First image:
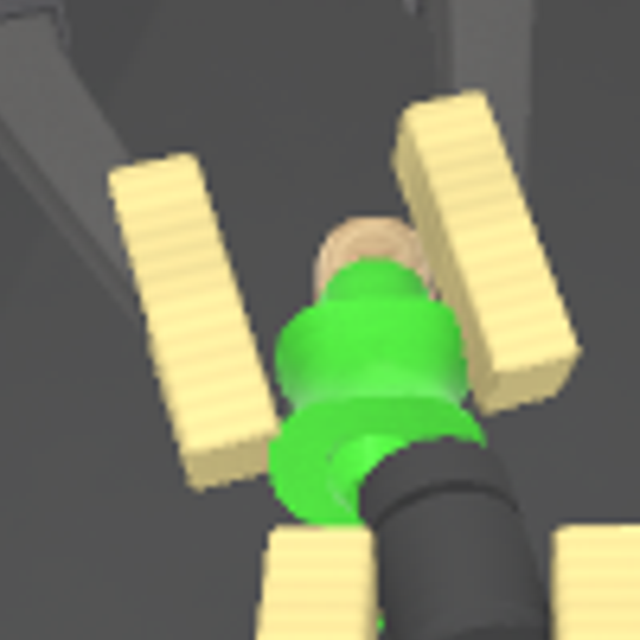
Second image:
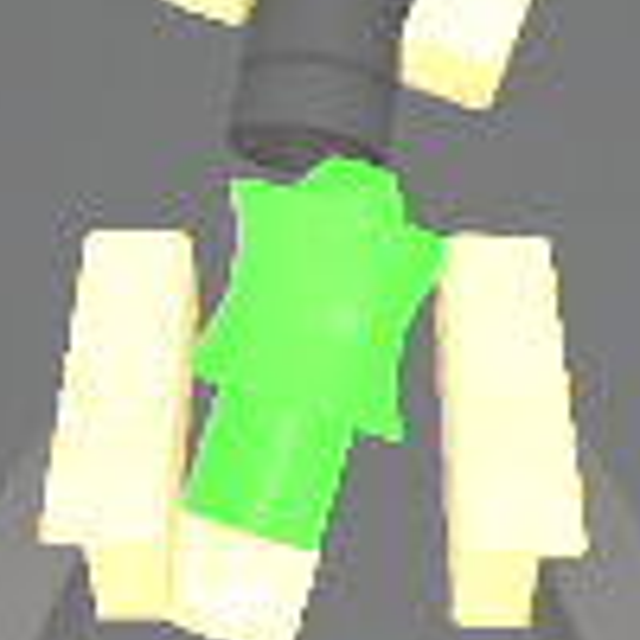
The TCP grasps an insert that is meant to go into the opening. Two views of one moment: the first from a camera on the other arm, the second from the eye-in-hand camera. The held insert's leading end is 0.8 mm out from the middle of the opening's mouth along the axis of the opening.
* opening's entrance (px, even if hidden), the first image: (433, 492)
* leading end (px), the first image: (379, 496)
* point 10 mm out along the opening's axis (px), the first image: (416, 428)
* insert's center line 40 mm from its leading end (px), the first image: (375, 296)
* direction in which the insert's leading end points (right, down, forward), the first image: [0.05, 0.64, -0.77]
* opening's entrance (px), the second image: (306, 152)
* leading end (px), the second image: (360, 168)
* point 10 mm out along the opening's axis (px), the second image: (290, 246)
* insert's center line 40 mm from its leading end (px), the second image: (240, 553)
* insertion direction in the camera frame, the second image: [0.17, -0.95, 0.27]
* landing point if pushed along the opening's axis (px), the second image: (361, 161)
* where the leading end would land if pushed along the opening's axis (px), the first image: (380, 501)

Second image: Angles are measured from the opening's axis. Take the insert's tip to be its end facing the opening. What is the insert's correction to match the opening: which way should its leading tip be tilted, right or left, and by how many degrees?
Left, 8.0 degrees

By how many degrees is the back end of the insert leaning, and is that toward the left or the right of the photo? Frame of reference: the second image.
8.0°, toward the left.

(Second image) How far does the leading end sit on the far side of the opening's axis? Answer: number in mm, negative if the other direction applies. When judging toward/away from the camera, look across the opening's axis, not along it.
-0.2

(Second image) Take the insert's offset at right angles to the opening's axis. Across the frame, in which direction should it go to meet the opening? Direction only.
left

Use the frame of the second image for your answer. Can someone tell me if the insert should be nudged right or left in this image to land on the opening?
It should be nudged left.

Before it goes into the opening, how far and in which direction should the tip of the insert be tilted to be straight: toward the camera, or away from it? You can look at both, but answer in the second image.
7.7° away from the camera

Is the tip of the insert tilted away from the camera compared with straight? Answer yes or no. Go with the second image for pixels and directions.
no
